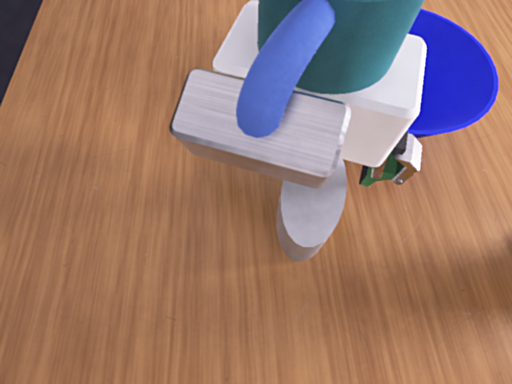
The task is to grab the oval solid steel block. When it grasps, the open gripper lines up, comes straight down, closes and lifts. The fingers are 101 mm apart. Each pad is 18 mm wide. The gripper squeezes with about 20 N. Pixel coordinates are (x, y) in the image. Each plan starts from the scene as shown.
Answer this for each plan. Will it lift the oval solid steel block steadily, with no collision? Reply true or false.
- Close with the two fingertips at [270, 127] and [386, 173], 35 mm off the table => false
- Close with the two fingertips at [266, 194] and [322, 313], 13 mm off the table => false
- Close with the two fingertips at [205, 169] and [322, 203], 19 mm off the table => false
